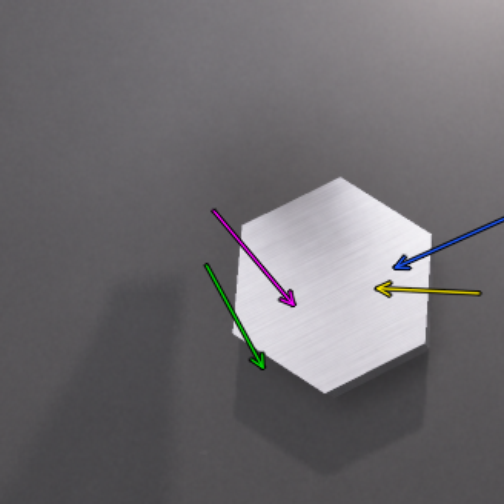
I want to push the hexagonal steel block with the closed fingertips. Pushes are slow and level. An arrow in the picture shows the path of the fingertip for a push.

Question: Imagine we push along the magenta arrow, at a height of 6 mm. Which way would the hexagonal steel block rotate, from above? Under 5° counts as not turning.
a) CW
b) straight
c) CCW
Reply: c
